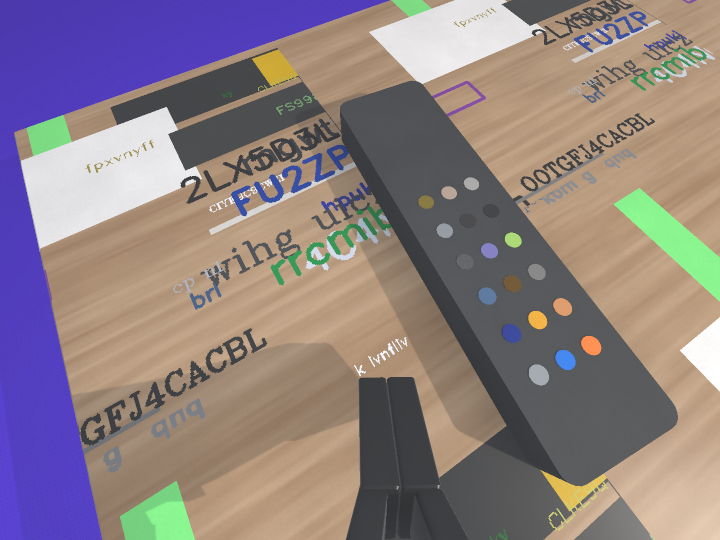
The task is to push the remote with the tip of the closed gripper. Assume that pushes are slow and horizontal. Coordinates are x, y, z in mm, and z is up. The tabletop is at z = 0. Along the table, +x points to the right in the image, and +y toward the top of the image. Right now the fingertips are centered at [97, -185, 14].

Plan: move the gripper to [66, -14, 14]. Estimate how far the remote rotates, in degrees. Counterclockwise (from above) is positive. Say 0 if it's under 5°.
0

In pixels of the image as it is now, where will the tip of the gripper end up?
[322, 76]
